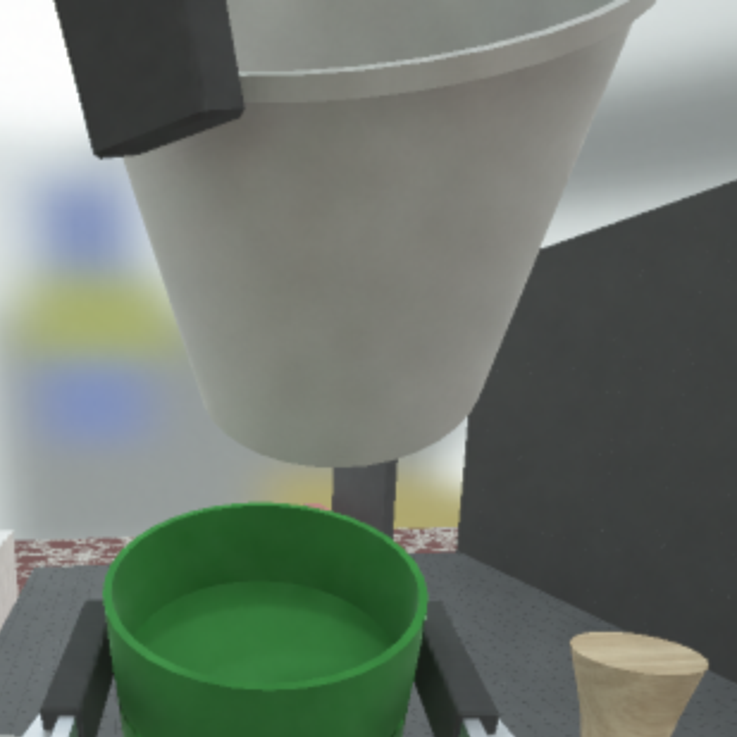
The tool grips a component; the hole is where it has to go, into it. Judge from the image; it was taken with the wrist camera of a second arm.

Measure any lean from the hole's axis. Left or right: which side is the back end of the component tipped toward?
Left
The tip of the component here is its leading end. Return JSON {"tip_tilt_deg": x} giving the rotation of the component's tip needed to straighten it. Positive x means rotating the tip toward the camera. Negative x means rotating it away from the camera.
{"tip_tilt_deg": 19}
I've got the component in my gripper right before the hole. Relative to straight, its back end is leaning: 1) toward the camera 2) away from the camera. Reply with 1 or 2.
1
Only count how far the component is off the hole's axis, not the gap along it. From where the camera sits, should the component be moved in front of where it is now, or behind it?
in front
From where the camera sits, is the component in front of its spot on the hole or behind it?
behind
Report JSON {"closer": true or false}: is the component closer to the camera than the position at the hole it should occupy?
{"closer": false}
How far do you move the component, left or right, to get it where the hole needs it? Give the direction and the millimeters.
11.4 mm left
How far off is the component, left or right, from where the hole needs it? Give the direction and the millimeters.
11.4 mm right
